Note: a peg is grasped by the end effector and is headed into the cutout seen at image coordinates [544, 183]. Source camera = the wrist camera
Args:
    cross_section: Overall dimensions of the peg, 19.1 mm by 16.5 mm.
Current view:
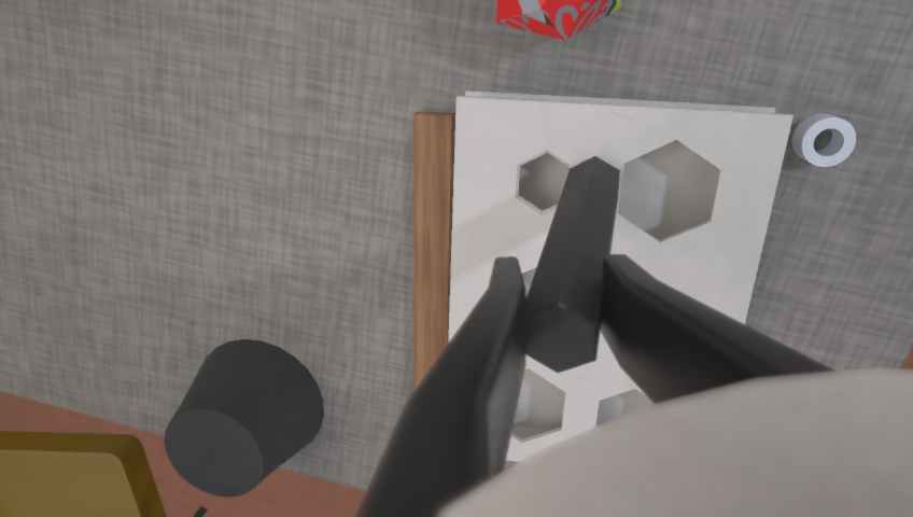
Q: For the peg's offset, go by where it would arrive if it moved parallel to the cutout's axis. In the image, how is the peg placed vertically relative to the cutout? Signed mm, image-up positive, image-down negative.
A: +1.5 mm
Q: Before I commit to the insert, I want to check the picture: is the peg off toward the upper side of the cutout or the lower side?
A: It's off toward the upper side in the picture.
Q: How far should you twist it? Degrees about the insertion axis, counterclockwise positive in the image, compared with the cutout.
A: -4
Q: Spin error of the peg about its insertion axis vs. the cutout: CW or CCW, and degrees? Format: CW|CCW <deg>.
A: CCW 4
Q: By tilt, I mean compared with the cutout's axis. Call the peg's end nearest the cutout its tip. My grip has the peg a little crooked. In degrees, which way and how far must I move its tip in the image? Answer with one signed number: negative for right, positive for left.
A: 6°
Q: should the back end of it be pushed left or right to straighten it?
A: right
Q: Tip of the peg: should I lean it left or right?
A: Left.
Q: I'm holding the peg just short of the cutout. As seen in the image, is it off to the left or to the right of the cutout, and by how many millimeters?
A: To the right, 16.7 mm
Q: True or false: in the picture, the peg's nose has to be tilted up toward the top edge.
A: False
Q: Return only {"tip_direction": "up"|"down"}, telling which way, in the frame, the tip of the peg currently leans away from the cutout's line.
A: {"tip_direction": "up"}
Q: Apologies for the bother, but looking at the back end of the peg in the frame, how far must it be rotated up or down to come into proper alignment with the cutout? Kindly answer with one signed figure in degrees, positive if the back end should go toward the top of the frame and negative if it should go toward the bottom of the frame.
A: +8°
